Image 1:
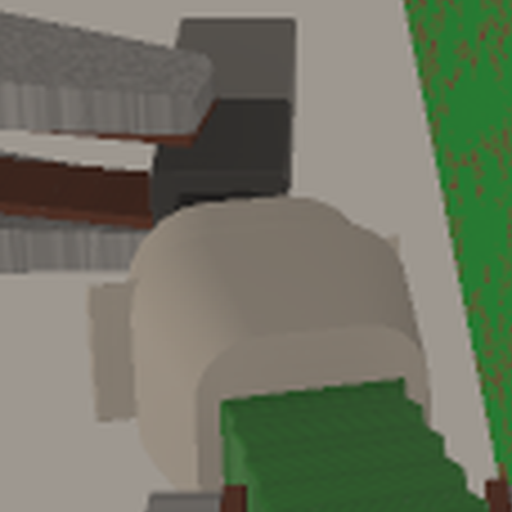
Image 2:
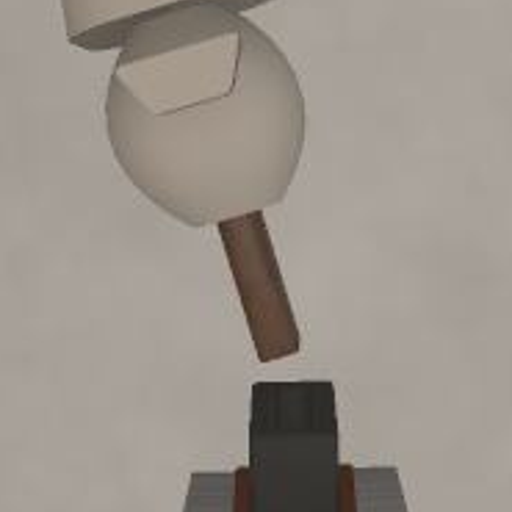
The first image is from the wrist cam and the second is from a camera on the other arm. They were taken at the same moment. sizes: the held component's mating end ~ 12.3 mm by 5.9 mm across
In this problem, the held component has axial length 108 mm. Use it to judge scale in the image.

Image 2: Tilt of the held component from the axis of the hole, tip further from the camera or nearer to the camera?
Nearer
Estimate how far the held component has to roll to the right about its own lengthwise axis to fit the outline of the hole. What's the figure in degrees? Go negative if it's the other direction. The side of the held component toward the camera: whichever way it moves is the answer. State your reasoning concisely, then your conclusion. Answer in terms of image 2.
Across its tip, its midline runs from (262, 356) to (299, 345)
Matched to the hole, that would run from (262, 356) to (299, 345)
So it's rolled about 0°
=> 0
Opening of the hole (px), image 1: (219, 211)
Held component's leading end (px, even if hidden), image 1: (214, 235)
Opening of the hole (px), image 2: (293, 406)
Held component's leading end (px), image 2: (280, 350)
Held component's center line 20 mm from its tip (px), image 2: (239, 216)
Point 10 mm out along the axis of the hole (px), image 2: (292, 342)
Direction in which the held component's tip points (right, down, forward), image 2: [0.29, 0.96, 0.05]
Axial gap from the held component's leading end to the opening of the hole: 8.8 mm
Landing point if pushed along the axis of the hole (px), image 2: (282, 407)
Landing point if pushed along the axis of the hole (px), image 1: (218, 201)
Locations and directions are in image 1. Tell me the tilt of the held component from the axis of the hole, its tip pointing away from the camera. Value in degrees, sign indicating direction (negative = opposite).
18
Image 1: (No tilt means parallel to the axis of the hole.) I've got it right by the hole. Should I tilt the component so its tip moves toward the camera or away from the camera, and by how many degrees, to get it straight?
Tip toward the camera, 18°
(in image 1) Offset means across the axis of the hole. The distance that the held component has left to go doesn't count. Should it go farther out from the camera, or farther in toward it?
Farther out from the camera, 1.6 mm.
